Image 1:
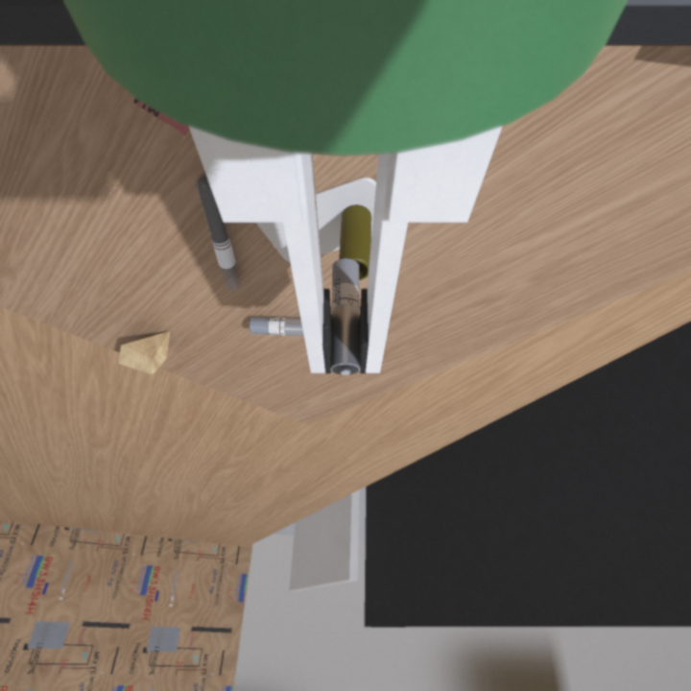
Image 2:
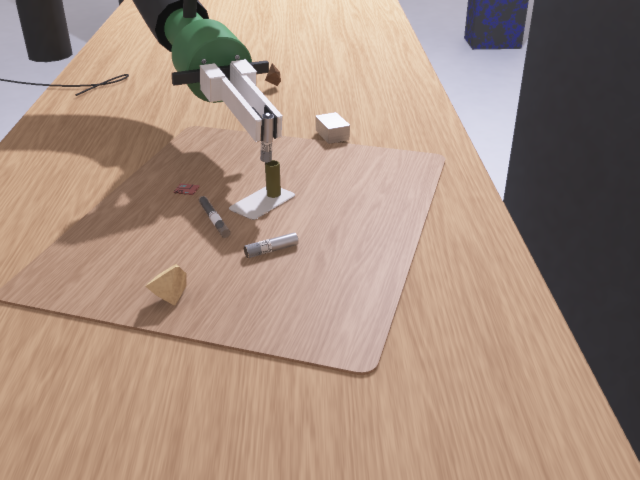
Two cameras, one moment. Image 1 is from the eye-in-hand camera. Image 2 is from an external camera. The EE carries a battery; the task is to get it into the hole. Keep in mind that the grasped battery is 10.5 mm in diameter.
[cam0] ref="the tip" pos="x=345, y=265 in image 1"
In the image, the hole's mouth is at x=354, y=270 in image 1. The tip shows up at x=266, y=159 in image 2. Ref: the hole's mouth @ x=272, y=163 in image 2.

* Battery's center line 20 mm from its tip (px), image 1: x=345, y=310
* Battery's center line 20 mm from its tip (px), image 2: x=266, y=140
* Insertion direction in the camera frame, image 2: [0.01, 0.84, 0.54]
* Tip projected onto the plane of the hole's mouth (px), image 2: x=266, y=161
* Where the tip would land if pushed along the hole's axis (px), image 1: x=345, y=261
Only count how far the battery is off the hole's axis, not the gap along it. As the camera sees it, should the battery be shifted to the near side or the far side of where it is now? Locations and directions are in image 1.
the far side
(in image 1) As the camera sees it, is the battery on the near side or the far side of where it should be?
the near side
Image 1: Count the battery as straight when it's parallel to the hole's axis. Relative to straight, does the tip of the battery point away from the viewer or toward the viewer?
toward
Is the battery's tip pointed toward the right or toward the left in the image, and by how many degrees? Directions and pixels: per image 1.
Toward the left, 2°
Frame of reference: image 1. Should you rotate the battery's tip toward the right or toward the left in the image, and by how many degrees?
Toward the right, 2°
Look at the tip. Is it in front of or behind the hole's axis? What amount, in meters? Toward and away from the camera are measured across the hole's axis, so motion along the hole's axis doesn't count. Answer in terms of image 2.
Behind, 0.003 m
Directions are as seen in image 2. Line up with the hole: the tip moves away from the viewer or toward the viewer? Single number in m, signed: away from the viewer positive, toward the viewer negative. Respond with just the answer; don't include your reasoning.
-0.003
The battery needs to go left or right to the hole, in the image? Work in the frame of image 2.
Right
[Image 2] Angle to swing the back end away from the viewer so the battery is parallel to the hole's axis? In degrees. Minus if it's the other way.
6
